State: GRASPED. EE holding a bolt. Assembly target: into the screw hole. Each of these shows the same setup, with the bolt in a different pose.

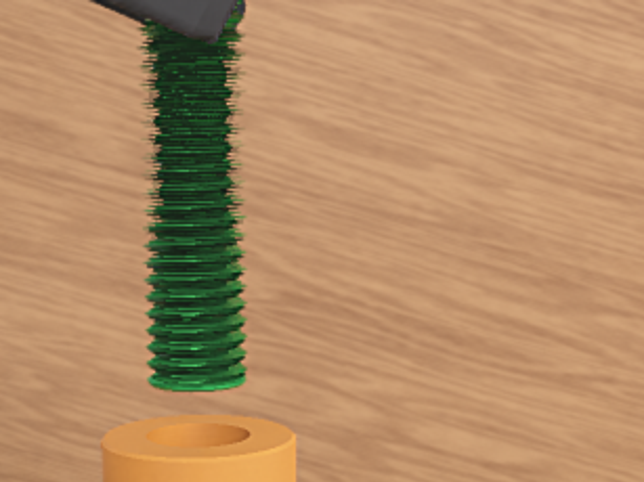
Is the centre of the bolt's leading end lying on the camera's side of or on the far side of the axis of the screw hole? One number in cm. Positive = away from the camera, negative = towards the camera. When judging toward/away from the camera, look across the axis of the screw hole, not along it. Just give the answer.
0.00
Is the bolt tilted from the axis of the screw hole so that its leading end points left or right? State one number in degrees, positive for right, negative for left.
0
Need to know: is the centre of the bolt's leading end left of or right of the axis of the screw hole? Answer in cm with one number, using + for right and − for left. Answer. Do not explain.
0.00
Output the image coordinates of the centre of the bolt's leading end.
(197, 383)

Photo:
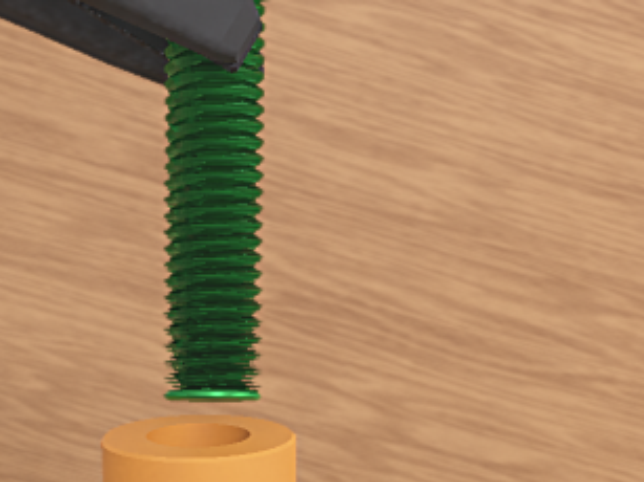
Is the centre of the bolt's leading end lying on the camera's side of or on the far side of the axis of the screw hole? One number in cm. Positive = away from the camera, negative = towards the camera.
0.20
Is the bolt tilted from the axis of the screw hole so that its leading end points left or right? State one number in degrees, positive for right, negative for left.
-1
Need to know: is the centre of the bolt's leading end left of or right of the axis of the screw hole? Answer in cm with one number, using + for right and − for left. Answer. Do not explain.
0.17
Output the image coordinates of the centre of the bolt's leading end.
(212, 400)

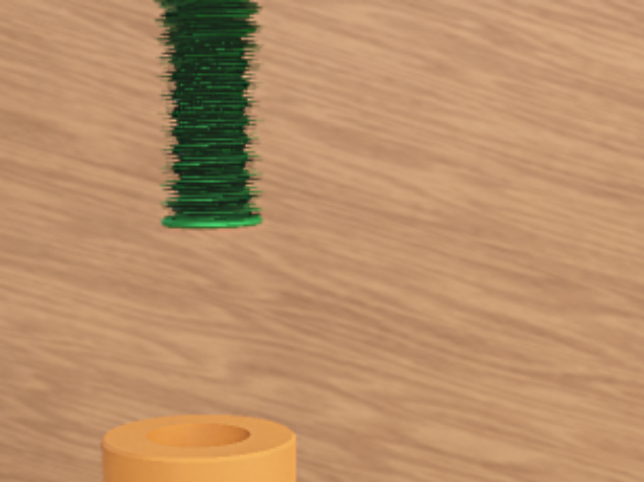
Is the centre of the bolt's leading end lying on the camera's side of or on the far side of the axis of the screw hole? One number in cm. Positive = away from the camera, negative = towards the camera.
-0.01
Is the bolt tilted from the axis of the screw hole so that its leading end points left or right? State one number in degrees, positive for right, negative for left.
0
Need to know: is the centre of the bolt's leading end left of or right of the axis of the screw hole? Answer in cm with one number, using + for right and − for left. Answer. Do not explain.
0.20
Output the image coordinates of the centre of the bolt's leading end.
(211, 225)

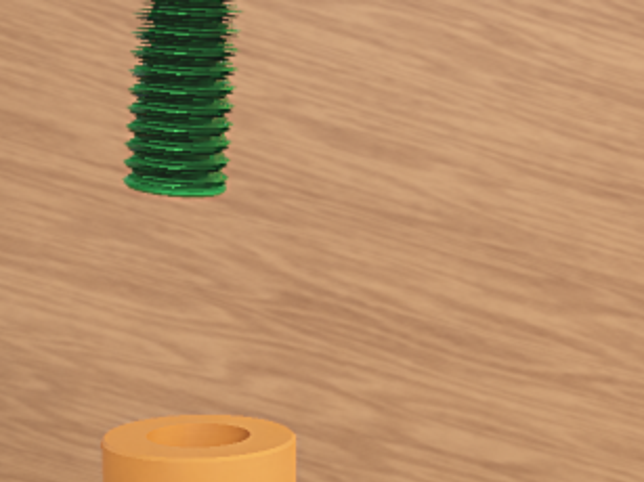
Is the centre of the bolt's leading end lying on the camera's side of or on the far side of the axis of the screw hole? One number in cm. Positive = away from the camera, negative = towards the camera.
-0.02
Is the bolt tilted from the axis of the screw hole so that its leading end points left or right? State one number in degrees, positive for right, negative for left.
-6
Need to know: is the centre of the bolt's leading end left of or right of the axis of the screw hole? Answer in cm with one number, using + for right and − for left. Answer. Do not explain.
-0.21
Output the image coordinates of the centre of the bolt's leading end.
(174, 188)

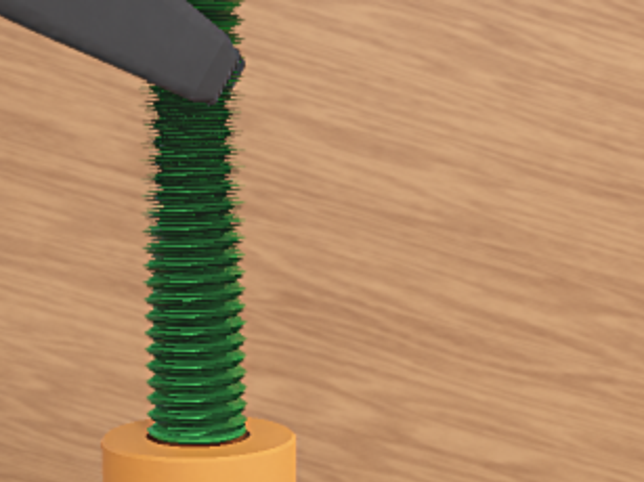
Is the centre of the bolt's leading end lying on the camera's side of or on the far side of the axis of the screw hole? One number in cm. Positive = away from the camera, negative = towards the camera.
0.01
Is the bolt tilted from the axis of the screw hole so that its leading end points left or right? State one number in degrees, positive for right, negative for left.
0
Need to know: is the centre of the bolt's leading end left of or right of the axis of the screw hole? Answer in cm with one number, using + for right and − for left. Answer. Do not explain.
-0.01
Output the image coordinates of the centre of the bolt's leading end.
(197, 433)

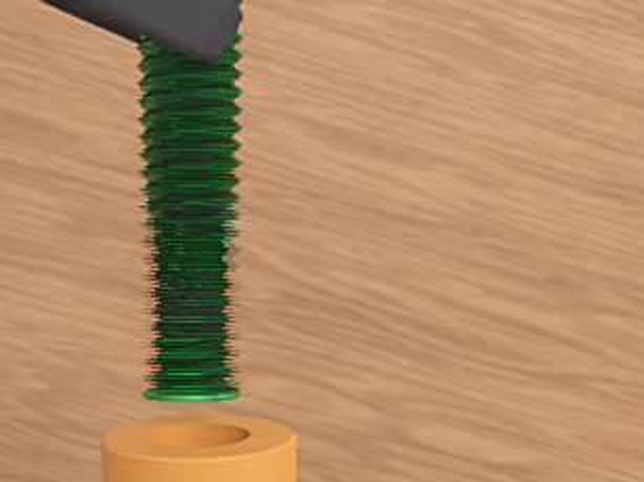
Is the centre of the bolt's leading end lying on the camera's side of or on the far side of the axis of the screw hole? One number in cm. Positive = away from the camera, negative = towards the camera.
-0.14
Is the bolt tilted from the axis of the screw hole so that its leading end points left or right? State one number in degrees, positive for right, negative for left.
-1
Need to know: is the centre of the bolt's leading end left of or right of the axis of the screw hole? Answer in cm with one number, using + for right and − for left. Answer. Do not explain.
-0.07
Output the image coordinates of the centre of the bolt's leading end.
(191, 398)

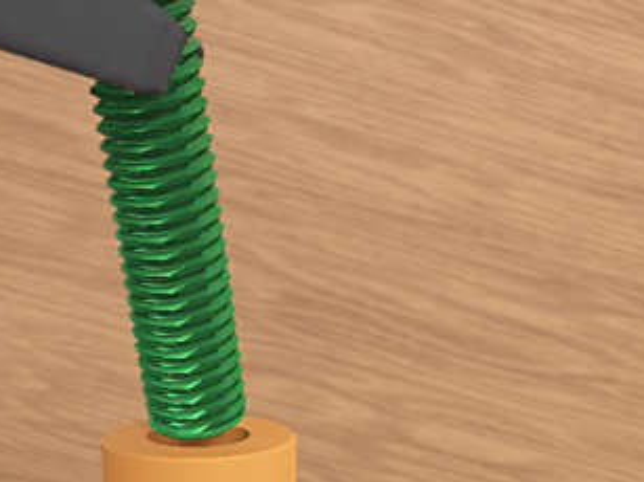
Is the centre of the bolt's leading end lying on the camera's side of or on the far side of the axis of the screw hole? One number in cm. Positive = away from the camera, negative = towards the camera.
0.00
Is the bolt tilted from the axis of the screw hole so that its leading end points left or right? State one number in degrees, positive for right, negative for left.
7
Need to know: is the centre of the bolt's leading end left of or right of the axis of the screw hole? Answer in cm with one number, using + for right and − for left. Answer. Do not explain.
0.00
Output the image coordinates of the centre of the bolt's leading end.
(198, 416)

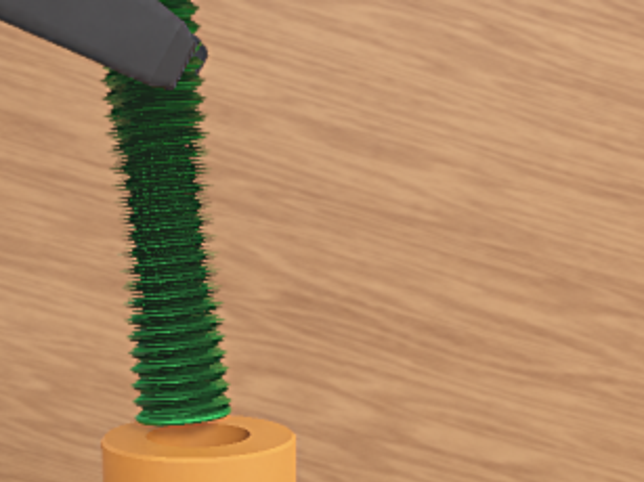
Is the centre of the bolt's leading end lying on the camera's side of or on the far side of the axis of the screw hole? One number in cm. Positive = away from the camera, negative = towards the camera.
0.17
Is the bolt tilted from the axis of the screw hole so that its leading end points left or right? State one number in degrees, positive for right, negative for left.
4
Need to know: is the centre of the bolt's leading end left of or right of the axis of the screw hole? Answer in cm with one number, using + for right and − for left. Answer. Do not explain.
-0.17
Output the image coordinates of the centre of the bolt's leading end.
(183, 417)
